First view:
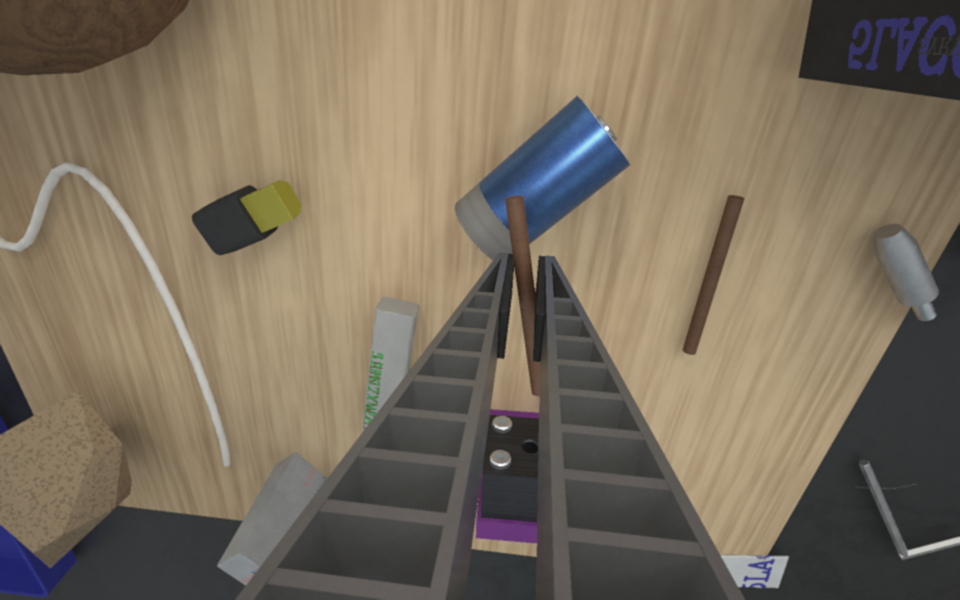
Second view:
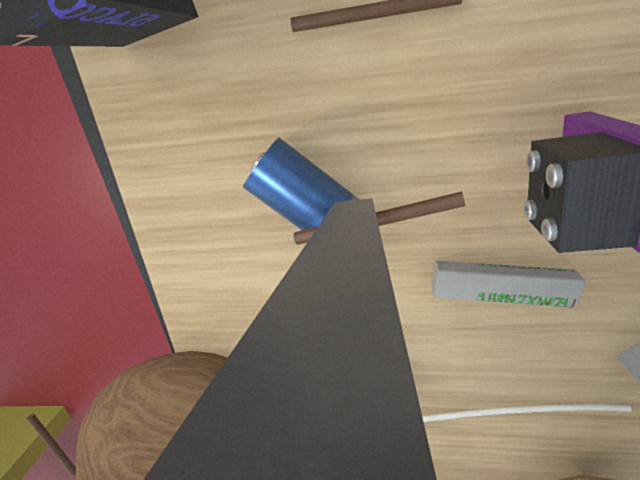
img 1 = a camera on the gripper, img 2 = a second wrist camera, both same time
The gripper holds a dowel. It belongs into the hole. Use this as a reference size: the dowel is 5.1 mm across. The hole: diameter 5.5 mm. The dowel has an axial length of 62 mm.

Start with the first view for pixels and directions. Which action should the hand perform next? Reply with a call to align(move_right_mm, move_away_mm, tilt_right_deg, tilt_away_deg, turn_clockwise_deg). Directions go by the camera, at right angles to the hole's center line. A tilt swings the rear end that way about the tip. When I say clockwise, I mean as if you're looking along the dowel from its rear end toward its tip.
align(-1.1, 1.5, 12, -6, 0)
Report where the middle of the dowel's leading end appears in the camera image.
(539, 391)
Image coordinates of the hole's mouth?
(530, 446)
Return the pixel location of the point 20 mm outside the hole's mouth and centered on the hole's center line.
(535, 401)
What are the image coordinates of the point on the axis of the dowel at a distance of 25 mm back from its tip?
(530, 319)
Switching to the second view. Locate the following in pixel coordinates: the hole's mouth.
(545, 190)
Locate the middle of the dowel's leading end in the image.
(464, 198)
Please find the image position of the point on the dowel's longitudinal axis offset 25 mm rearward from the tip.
(389, 216)
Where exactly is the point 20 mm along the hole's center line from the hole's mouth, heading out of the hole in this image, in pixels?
(479, 198)
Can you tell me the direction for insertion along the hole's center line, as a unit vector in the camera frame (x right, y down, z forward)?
[0.98, -0.09, -0.18]
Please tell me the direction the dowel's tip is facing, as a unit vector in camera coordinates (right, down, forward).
[0.91, -0.21, -0.36]
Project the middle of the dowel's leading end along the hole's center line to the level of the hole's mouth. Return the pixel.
(547, 189)
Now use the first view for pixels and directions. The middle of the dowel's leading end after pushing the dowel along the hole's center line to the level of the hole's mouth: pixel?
(533, 450)
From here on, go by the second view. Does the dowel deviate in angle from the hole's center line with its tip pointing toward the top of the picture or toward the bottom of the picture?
Up
